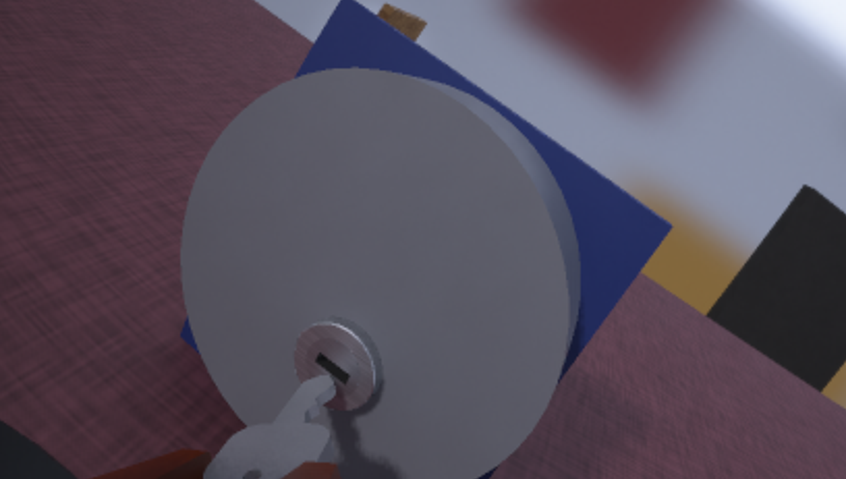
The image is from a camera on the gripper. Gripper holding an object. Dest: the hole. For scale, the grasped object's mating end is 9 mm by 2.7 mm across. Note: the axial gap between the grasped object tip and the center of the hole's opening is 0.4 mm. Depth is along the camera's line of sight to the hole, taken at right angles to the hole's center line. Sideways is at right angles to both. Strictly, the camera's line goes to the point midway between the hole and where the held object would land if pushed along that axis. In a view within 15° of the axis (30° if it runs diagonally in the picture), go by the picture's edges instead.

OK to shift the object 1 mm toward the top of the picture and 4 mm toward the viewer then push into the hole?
No. Swing the object's rear end 8° toward the top of the picture and 3° away from the viewer, pivoting on its leading end. Turn it 38° clockwise, as seen from its rear end. Then make that move, and guide it straight in.
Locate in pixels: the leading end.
x=325, y=380
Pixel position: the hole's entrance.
x=332, y=368
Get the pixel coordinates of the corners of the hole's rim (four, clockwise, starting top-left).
x=319, y=351, x=350, y=375, x=345, y=384, x=314, y=361
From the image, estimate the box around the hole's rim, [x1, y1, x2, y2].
[314, 351, 350, 384]
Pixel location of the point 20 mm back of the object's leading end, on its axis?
x=296, y=423
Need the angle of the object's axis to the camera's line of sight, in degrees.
35
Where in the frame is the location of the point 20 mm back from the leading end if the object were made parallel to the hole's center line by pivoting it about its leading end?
x=285, y=415
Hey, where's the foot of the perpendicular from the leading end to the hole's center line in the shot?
x=331, y=369
